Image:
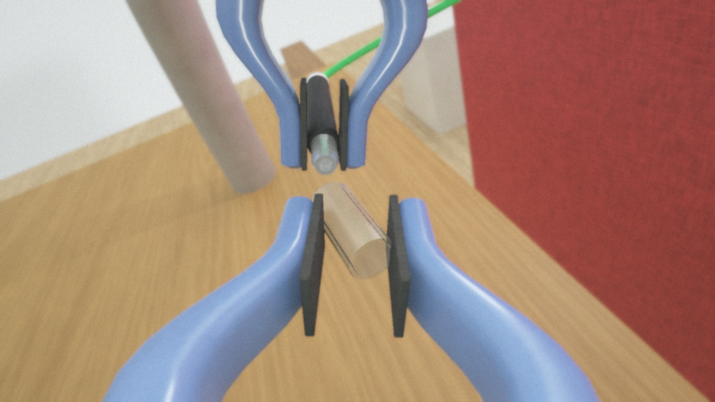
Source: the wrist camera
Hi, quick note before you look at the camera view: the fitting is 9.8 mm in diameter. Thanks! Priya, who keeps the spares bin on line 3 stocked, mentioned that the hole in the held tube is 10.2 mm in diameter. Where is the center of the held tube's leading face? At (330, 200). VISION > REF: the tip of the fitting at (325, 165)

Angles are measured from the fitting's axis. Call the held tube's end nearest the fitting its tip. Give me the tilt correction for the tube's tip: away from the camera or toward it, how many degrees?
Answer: Away from the camera, 3°
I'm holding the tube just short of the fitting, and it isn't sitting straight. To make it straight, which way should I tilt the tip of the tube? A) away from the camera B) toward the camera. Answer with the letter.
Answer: A
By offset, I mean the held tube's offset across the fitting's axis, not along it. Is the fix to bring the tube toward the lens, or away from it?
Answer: Away from the lens, 1.7 mm.
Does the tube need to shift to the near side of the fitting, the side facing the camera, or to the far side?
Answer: far
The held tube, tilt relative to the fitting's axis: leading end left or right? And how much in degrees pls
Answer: left, 19°
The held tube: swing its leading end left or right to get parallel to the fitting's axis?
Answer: right
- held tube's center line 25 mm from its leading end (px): (369, 255)
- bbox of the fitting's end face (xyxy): [314, 155, 336, 174]
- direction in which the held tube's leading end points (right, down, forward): [-0.43, -0.52, 0.74]
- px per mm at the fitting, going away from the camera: 2.6
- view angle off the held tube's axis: 40°
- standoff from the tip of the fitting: 24.7 mm
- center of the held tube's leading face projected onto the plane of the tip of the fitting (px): (326, 160)
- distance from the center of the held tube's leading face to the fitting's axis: 1.7 mm
